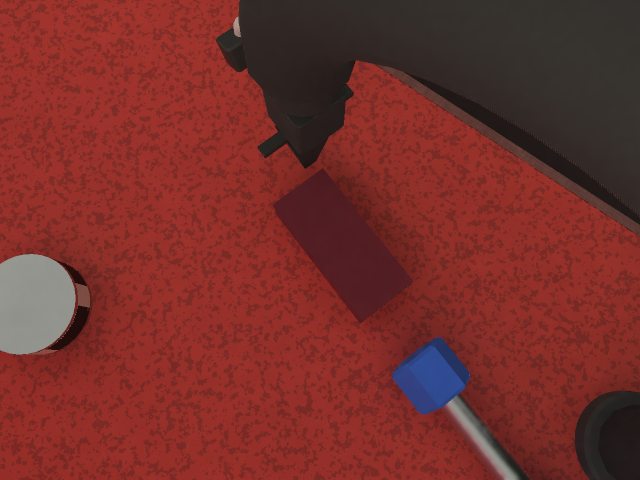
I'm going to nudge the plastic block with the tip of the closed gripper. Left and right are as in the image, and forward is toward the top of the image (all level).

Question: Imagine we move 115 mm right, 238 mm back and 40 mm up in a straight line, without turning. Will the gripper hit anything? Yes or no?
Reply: Yes
